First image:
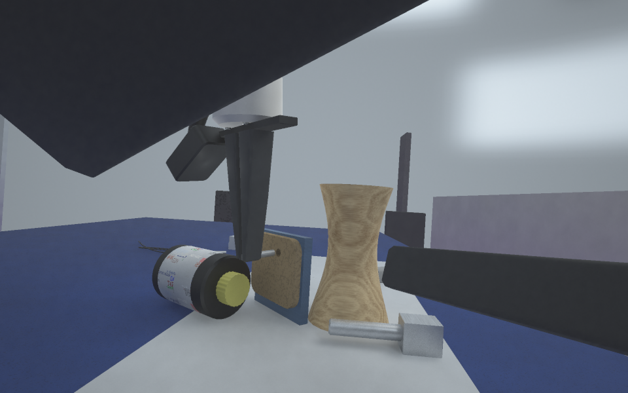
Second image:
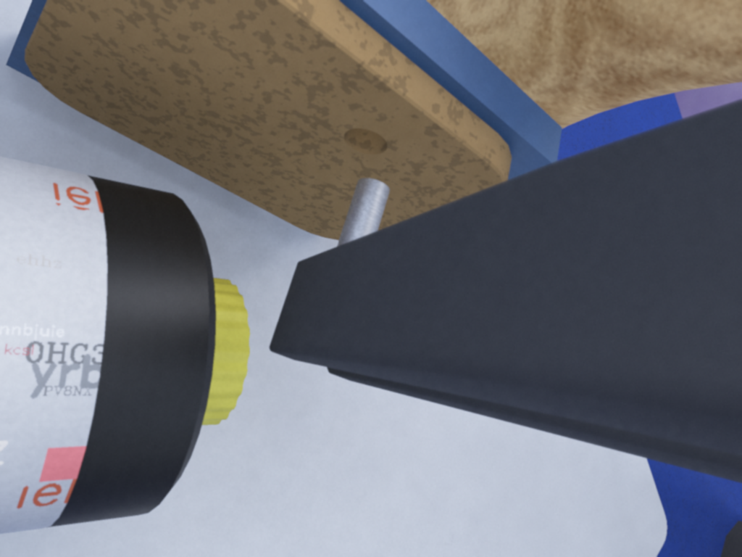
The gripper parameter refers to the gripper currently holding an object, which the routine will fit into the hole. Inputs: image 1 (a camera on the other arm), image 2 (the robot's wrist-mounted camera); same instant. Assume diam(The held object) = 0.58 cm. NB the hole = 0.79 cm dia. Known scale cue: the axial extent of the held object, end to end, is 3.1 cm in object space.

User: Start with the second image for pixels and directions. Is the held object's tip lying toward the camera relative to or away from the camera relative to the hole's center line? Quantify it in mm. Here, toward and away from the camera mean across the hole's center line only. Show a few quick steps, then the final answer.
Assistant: The second image: tip at (373, 186), hole at (365, 141)
The first image: tip at (273, 252), hole at (278, 252)
Let g be the gap along the axis, d the offset away from the second image's camera, and s the offset to the right in the second image
s ≈ 3.4 mm
In the second image it looks 6.8 mm out along the axis: 0.86 g + 0.52 d - 0.01 s = 6.8
In the first image it looks -0.4 mm across the axis (down is positive): 0.93 d - 0.38 s = -0.4
Solving: g = 7.4 mm, d = 1.0 mm
Final answer: away, 1.0 mm
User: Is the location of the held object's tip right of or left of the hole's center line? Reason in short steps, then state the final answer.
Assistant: Tip at (373, 186), hole at (365, 141)
Gap along the axis ≈ 7.4 mm
Pushed straight in, it lands at (383, 149)
Its miss has a component of 19.2 px right
Scale that way ≈ 5.67 px/mm
Offset = 19.2 / 5.67 = 3.4 mm
Final answer: right
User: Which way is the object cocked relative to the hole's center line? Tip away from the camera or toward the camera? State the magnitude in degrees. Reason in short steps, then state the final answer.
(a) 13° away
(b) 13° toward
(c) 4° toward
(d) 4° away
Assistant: Tip at (373, 186)
10 mm back along its center line: (357, 238)
If it were straight, that would be at (360, 237)
The difference has a component of 1.5 px away from the camera
At about 2.24 px/mm, that's 1.5 / 2.24 = 0.7 mm
Its tail end leans asin(0.7 / 10) = 4° that way, so its tip points toward the camera
Final answer: c
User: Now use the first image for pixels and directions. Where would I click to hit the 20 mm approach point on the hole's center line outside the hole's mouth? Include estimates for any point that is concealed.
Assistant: (259, 253)
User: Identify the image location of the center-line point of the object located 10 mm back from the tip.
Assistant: (263, 254)
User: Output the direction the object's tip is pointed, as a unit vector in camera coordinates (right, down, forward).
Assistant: [0.79, -0.03, 0.62]
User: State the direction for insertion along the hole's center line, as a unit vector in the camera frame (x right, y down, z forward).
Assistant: [0.79, 0.06, 0.62]
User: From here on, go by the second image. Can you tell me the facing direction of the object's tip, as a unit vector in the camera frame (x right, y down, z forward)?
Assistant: [0.28, -0.93, 0.26]
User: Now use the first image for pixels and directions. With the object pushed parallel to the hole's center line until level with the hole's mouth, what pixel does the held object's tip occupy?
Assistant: (280, 252)
